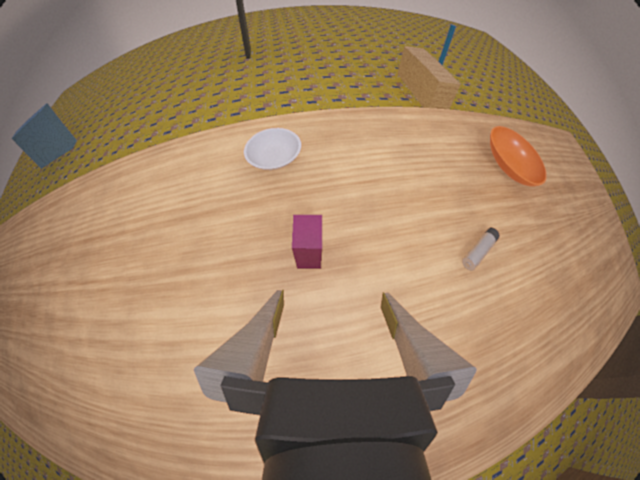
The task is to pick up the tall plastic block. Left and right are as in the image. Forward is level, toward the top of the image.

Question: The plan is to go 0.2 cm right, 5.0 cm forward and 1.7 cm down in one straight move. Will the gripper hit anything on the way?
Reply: No
